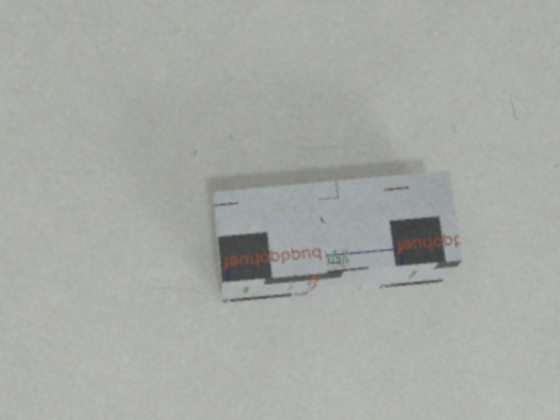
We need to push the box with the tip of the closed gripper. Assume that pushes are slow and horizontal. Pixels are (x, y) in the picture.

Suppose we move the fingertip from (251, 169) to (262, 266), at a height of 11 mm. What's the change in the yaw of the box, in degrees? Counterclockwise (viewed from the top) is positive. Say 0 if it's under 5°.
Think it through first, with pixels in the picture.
In the picture, it goes mostly down.
The center of mass is at (332, 238). Projected to the push's height, it's at (330, 243).
The push's line passes left of the center of mass.
Pushing down, left of the center of mass, turns it counterclockwise.
Answer: 33
